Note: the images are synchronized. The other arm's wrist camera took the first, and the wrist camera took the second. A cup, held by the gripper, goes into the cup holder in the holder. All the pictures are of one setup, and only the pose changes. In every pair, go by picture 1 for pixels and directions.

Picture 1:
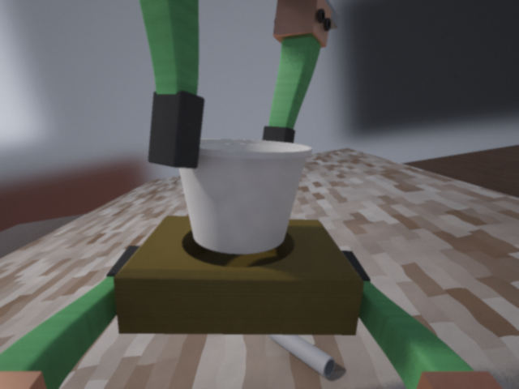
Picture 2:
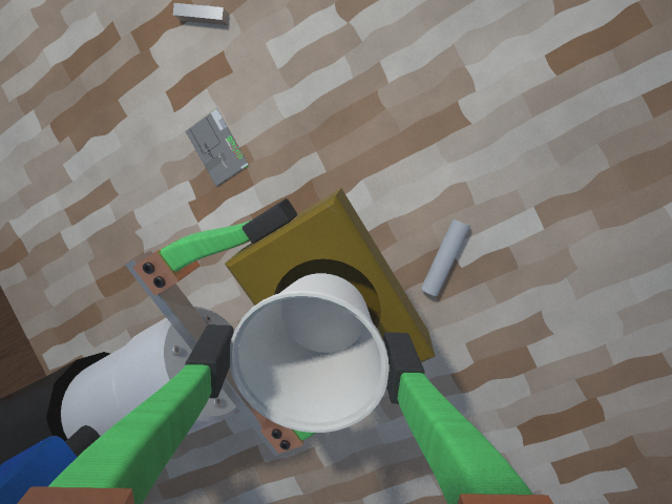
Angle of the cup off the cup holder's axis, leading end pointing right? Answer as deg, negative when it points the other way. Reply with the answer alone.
0
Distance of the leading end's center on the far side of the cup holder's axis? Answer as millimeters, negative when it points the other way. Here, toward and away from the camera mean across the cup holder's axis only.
-0.8
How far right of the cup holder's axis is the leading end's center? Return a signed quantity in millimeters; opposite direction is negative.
0.1

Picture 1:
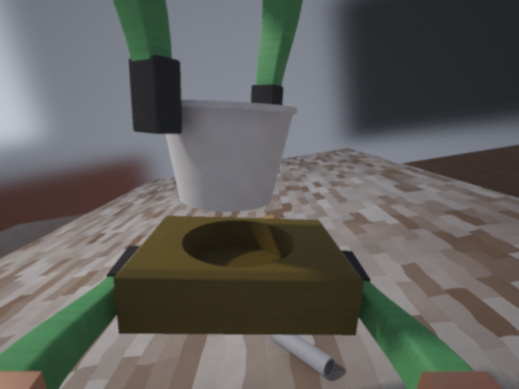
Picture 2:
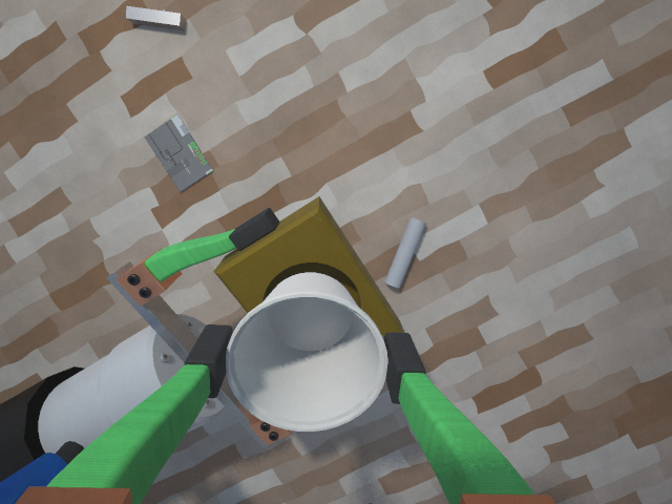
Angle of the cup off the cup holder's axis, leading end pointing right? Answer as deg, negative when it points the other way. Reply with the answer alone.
0
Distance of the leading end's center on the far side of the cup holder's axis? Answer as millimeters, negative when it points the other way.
3.7
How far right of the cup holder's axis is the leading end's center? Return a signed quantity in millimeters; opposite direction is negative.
-5.7
